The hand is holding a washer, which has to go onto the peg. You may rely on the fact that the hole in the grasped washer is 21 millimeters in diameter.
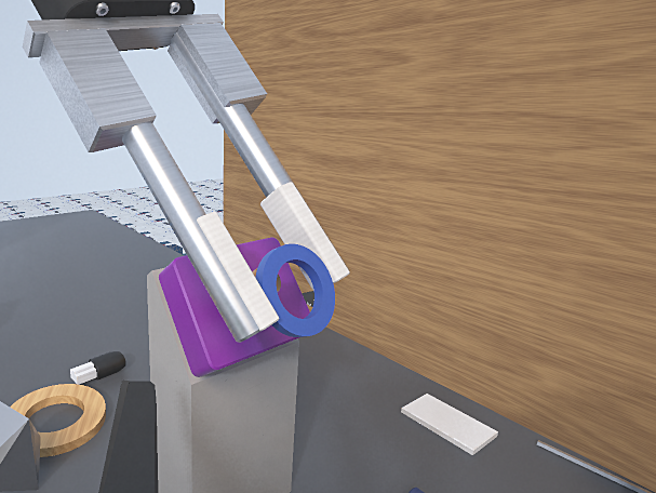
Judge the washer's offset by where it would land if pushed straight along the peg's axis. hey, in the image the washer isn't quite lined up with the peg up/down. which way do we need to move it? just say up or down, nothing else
up
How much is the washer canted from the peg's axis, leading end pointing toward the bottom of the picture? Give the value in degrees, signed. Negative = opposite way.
-8
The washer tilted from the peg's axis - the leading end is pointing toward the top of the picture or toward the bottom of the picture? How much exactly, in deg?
8 degrees up
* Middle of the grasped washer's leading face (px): x=292, y=291
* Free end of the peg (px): x=268, y=279
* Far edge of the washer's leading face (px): x=320, y=274
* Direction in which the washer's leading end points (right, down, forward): [-0.49, 0.29, 0.82]
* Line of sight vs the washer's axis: 41 degrees
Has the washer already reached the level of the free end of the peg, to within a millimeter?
No
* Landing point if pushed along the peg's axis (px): x=278, y=298
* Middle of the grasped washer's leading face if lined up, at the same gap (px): x=281, y=271
